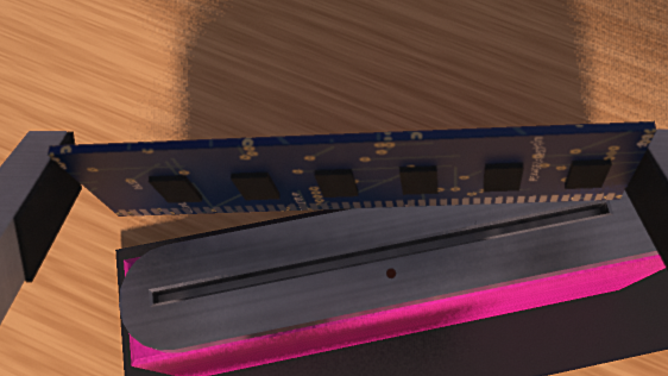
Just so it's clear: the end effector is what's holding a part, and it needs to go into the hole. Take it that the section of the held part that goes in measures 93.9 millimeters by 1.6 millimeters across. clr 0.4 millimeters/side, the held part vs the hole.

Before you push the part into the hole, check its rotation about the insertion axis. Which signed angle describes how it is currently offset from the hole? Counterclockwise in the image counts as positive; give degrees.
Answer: -11°
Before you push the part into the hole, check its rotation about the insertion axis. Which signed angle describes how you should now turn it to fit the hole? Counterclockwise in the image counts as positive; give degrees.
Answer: +11°
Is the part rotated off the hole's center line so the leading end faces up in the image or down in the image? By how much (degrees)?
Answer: 5 deg down
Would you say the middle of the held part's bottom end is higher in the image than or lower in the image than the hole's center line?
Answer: Higher
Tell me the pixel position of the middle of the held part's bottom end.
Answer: [363, 204]
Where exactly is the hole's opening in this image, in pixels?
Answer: [386, 251]
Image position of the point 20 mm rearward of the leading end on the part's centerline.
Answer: [352, 166]
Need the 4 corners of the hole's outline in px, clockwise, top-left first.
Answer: [160, 289], [599, 203], [602, 214], [161, 302]
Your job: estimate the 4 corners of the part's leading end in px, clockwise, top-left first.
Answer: [132, 208], [605, 191], [606, 200], [131, 216]
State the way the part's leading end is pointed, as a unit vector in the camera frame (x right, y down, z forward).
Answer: [0.09, 0.49, 0.87]
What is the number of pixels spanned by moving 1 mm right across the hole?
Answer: 4.9
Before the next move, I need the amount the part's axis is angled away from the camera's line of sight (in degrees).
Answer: 19
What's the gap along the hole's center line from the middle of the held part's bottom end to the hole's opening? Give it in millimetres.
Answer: Can't tell exactly from nearly end-on: about 5 to 23 mm. A look from the side would help.
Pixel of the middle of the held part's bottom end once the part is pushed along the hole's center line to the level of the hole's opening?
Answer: [363, 223]
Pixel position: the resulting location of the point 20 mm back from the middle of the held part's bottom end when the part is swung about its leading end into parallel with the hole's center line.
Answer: [365, 176]
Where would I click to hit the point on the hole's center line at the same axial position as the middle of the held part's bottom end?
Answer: [389, 234]
